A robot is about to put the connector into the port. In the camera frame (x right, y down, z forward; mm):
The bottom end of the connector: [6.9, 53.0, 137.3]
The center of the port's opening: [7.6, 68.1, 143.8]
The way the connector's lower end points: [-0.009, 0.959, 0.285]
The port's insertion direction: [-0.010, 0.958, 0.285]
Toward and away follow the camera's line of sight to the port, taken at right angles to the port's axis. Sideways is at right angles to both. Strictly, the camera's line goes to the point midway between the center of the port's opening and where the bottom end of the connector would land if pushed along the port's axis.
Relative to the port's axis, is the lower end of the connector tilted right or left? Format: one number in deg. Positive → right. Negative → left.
0.1
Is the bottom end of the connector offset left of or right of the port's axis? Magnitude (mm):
Left, 0.8 mm
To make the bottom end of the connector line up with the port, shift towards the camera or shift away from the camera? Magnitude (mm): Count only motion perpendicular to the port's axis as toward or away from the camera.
Away, 1.9 mm
